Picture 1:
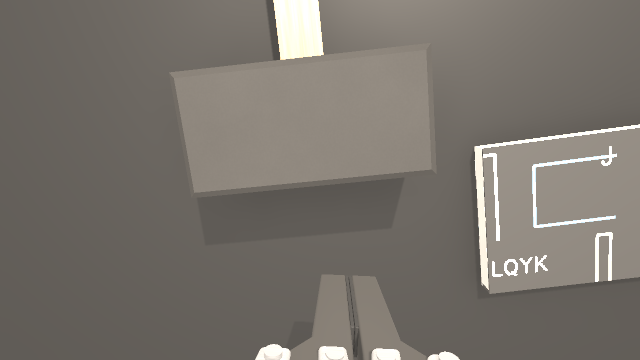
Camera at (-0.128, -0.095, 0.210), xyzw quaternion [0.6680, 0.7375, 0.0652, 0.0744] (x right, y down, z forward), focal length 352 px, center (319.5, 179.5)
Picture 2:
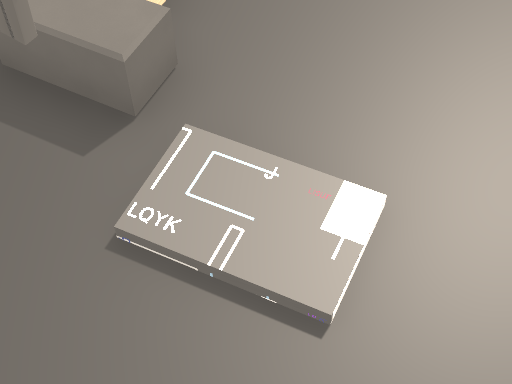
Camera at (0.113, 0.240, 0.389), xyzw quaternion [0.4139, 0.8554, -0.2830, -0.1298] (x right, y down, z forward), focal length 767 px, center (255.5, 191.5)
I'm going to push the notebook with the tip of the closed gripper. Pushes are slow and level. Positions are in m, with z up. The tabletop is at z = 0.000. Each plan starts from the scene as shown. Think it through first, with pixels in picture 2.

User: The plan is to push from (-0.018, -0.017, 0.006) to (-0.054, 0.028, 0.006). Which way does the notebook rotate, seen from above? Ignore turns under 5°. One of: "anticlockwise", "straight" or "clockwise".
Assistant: Center of mass: (252, 216)
Path: (67, 216) to (163, 216)
The line of the push goes through the center of mass.
That leaves almost no lever to turn it.
Answer: straight

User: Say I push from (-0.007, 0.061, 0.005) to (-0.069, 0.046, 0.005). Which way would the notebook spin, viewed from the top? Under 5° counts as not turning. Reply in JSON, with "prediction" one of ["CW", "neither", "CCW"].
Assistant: Center of mass: (252, 216)
Path: (147, 300) to (200, 215)
Looking along the push, its line passes 0.029 m left of the center of mass.
Pushing on the left turns it clockwise.
Answer: {"prediction": "CW"}

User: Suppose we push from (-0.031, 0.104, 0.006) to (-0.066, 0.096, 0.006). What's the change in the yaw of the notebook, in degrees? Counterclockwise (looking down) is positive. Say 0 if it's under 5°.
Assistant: Center of mass: (252, 216)
Path: (234, 312) to (262, 260)
Looking along the push, its line passes 0.019 m right of the center of mass.
Pushing on the right turns it counterclockwise.
Answer: 6

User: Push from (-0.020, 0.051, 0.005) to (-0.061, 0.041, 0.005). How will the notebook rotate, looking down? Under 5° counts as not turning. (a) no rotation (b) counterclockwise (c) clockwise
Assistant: Center of mass: (252, 216)
Path: (150, 276) to (185, 221)
Looking along the push, its line passes 0.036 m left of the center of mass.
Pushing on the left turns it clockwise.
Answer: c

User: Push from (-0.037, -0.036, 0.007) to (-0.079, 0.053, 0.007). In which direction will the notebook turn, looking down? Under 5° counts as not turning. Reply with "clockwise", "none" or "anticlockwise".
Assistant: Center of mass: (252, 216)
Path: (68, 180) to (220, 209)
The line of the push goes through the center of mass.
That leaves almost no lever to turn it.
Answer: none
